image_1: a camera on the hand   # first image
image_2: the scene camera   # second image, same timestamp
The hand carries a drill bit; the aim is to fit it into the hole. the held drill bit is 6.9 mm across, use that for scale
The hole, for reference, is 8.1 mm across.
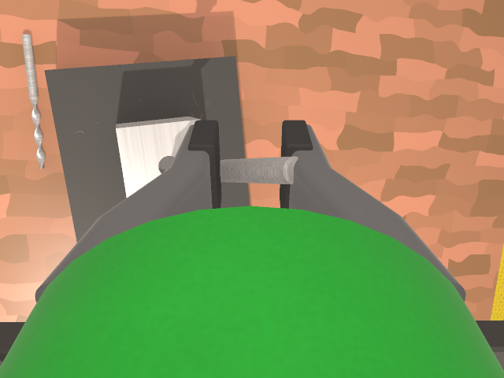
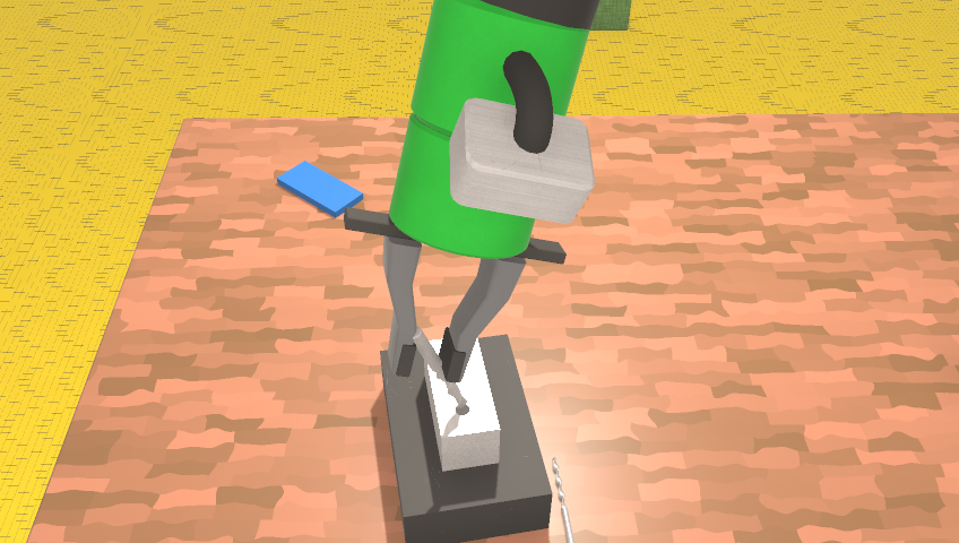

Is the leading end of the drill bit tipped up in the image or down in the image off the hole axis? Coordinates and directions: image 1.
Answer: down
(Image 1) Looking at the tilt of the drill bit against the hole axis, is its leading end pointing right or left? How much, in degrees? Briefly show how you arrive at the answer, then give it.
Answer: Leading end at (169, 171)
50 mm back along its center line: (241, 170)
If it were straight, that would be at (189, 199)
The difference has a component of 54.5 px right
At about 3.5 px/mm, that's 54.5 / 3.5 = 15.6 mm
Its rear end leans asin(15.6 / 50) = 18° that way, so its leading end points left
Answer: 18° left
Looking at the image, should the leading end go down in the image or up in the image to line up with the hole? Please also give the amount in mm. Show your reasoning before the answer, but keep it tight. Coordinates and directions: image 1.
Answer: Leading end at (169, 171), hole at (169, 166)
Gap along the axis ≈ 2.4 mm
Pushed straight in, it lands at (169, 170)
Its miss has a component of 3.8 px down in the image
Scale that way ≈ 2.57 px/mm
Offset = 3.8 / 2.57 = 1.5 mm
Answer: 1.5 mm up
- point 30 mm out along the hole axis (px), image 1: (178, 179)
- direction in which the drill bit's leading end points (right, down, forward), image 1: [-0.56, -0.03, 0.83]
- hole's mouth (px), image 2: (462, 409)
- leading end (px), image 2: (462, 404)
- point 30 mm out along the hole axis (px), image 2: (462, 373)
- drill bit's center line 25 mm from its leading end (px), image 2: (447, 382)
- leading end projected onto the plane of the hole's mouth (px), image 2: (462, 407)
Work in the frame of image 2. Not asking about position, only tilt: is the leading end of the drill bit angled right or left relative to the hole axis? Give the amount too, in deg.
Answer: 18° right
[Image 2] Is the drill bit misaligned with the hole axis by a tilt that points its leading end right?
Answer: yes
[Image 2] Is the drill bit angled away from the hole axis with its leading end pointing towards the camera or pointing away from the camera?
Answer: away
